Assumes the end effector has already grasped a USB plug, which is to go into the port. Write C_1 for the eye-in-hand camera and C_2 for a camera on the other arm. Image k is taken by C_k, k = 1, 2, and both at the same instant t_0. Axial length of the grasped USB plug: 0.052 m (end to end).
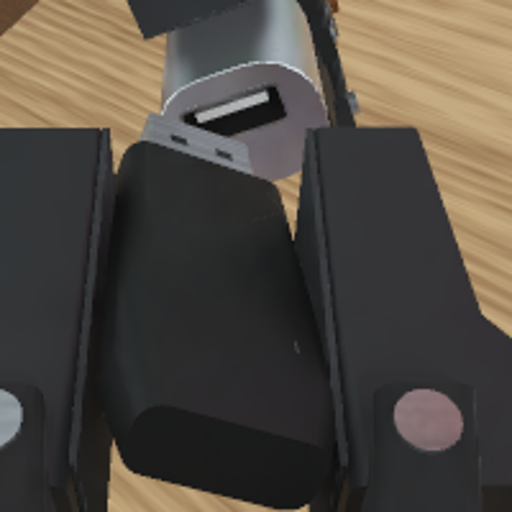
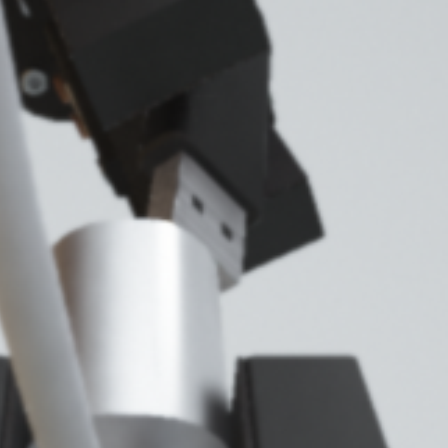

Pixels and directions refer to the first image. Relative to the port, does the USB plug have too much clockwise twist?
Yes.
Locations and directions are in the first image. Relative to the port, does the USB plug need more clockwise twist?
No.
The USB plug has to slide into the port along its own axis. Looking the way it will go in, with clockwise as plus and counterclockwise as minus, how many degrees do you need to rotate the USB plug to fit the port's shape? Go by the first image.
-43°
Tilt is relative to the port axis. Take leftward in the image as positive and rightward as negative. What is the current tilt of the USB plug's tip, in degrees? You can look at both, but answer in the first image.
4°
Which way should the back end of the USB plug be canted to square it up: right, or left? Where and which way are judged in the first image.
It should be canted left.
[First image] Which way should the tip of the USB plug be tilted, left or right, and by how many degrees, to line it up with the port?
Right, 4 degrees
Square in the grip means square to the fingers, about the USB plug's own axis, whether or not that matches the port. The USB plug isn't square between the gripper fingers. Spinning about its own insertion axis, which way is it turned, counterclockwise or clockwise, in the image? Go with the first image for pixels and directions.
clockwise
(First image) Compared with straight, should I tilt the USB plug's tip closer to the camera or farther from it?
Closer to the camera.
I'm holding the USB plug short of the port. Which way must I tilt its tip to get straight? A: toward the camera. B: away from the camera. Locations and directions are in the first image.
A
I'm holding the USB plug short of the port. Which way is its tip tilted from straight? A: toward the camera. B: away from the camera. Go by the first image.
B
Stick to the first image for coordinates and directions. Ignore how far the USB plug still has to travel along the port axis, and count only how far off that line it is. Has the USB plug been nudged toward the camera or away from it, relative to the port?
Toward it
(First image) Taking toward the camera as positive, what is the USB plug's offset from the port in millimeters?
3.2 mm
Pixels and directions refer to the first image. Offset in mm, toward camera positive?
3.2 mm
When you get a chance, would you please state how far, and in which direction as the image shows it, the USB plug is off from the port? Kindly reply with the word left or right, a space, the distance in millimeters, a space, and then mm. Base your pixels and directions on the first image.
left 5.2 mm
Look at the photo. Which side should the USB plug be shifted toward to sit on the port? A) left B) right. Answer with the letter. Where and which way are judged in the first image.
B
